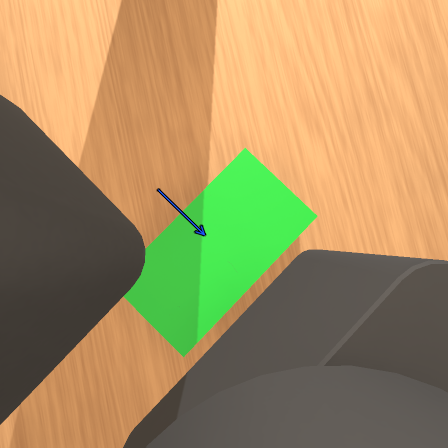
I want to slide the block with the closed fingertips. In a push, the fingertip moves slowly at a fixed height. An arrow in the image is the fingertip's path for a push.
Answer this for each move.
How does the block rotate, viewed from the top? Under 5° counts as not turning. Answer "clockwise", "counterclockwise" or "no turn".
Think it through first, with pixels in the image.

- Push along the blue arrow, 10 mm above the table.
Center of mass: (216, 248)
Path: (158, 189) to (204, 234)
Looking along the push, its line passes 1 mm left of the center of mass.
That leaves almost no lever to turn it.
Answer: no turn
